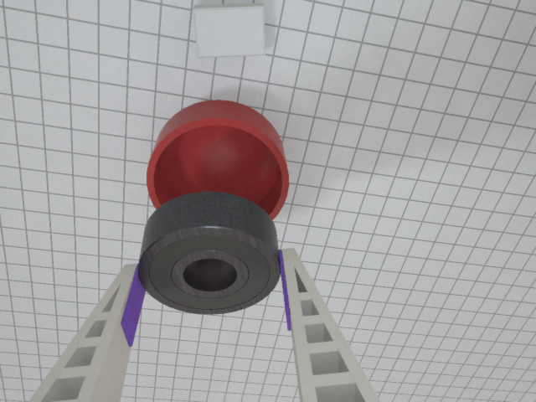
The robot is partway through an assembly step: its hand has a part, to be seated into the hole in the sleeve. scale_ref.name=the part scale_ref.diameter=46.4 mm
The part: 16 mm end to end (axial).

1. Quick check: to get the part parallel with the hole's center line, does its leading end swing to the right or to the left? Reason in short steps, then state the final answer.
Leading end at (211, 240)
10 mm back along its center line: (210, 262)
If it were straight, that would be at (209, 258)
The difference has a component of 1.0 px to the right
At about 3.0 px/mm, that's 1.0 / 3.0 = 0.3 mm
Its back end leans asin(0.3 / 10) = 2° that way, so its leading end points to the left
Final answer: Right
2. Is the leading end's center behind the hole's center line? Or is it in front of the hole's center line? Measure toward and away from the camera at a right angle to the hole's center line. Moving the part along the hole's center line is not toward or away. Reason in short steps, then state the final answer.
Leading end at (211, 240), hole at (218, 184)
Gap along the axis ≈ 15.7 mm
Pushed straight in, it lands at (213, 215)
Its miss has a component of 30.9 px away from the viewer
Scale that way ≈ 2.27 px/mm
Offset = 30.9 / 2.27 = 13.6 mm
Final answer: Behind
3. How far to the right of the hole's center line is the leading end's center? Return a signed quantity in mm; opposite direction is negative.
-1.1
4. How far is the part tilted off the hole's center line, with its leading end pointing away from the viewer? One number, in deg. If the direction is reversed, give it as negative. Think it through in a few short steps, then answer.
If it were straight, the part would be seen about 37° from end-on
It's seen about 48° from end-on
Its back end leans 48 - 37 = 11° away from the viewer, so its leading end points toward the viewer
Final answer: -11
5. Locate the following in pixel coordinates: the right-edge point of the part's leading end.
(276, 242)
